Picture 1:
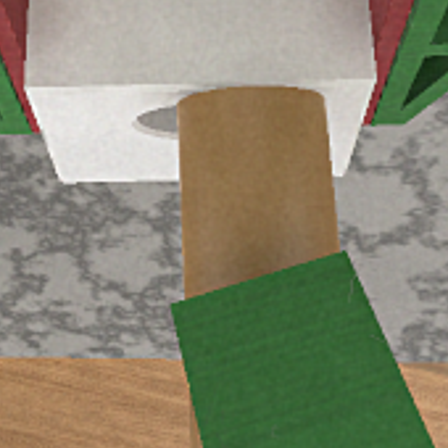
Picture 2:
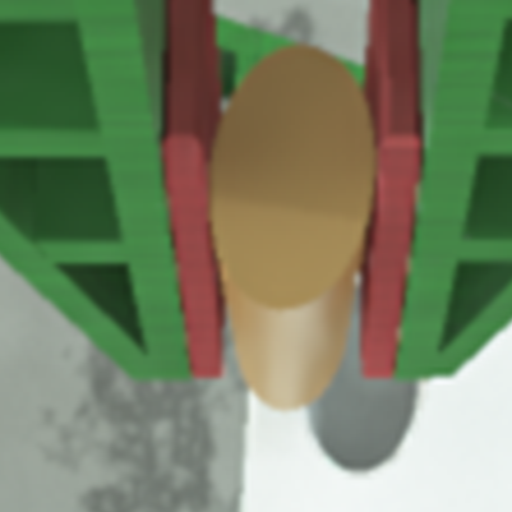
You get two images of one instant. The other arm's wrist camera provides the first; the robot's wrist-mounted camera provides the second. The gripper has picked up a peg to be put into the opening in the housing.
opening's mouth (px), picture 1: (208, 122)
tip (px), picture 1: (250, 102)
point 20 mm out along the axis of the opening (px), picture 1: (213, 285)
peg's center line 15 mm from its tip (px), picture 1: (259, 229)
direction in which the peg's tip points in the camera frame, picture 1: [-0.03, -0.92, 0.39]
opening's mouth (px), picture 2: (362, 376)
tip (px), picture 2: (292, 317)
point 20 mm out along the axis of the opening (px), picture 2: (361, 345)
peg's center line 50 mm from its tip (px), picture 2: (292, 183)
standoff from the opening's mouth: 0 mm
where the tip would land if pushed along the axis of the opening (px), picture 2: (292, 318)
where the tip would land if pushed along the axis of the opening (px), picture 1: (250, 99)

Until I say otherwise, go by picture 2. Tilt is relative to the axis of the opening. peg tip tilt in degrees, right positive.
-2

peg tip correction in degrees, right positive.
2

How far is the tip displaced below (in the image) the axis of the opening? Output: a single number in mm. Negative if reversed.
-5

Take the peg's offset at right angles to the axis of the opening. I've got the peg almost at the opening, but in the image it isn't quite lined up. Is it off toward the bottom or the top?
top

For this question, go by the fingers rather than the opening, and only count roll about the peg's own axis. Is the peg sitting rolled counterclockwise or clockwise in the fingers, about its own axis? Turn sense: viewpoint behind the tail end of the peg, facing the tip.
clockwise

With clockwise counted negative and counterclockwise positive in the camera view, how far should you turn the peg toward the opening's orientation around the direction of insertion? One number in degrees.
+3°

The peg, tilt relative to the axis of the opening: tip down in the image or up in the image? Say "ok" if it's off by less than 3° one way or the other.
ok

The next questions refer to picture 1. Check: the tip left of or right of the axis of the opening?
right

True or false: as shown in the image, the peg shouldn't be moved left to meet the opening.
False
